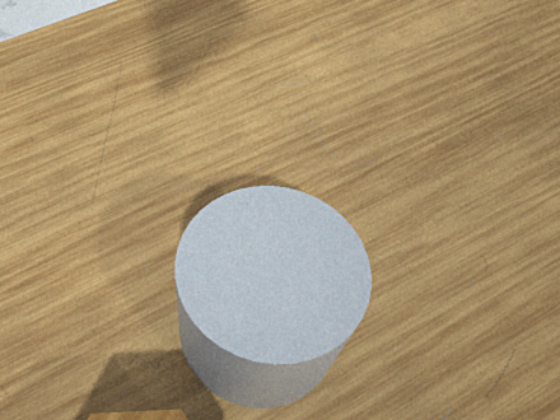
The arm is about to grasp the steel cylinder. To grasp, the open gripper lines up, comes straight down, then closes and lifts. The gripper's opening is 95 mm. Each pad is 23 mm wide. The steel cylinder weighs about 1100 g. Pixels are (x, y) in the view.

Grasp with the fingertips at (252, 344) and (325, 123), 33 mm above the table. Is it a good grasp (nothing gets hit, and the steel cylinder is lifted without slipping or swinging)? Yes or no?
No
